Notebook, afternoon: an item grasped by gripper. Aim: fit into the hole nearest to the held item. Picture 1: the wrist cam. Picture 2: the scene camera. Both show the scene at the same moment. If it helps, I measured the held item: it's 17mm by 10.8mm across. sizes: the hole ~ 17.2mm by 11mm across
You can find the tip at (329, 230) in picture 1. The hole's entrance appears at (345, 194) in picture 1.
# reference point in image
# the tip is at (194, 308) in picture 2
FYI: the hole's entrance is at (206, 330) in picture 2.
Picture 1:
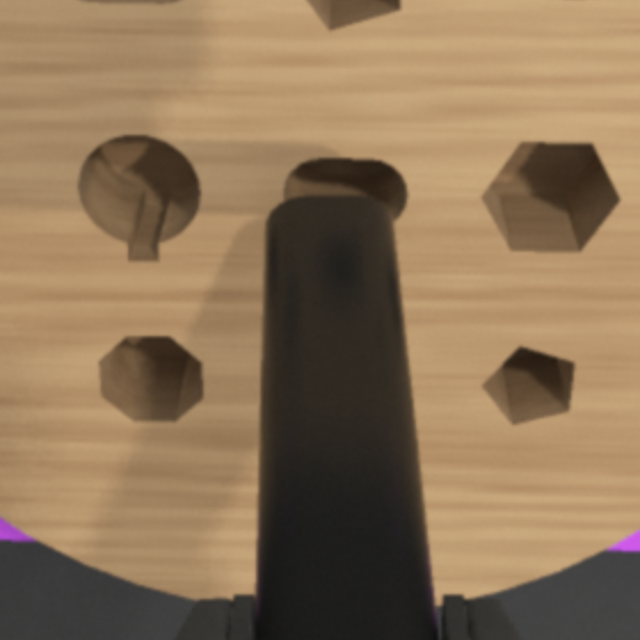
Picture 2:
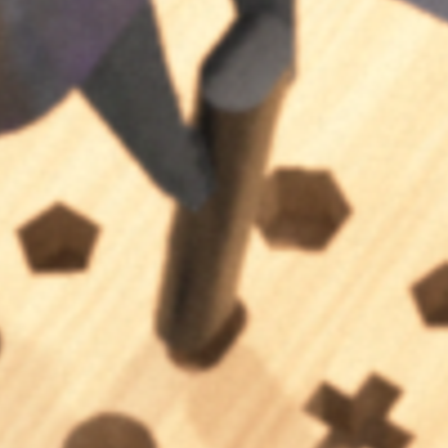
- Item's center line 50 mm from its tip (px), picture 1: (341, 513)
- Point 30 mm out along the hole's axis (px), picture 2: (198, 251)
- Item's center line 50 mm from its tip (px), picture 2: (221, 178)
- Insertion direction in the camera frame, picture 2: [-0.04, 0.45, 0.89]
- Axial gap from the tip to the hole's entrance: 11.6 mm
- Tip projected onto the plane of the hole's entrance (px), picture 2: (197, 338)
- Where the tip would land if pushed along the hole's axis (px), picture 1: (330, 191)

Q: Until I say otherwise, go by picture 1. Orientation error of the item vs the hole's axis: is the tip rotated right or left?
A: Left

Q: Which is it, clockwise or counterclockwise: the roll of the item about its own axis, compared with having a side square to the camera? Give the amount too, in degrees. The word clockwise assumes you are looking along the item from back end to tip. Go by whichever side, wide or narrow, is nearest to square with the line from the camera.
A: Clockwise, 2°

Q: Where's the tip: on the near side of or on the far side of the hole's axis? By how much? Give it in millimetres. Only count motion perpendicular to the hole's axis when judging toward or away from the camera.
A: Near side, 0.5 mm

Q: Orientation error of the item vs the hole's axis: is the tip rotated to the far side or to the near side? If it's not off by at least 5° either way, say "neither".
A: Near side

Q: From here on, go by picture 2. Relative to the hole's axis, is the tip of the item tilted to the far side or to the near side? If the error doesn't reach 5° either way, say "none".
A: none

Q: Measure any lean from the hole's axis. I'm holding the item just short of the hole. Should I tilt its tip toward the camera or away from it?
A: Toward the camera.

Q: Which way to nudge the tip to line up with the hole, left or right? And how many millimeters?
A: Right, 1.7 mm

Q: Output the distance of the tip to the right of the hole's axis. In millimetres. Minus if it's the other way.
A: -1.7
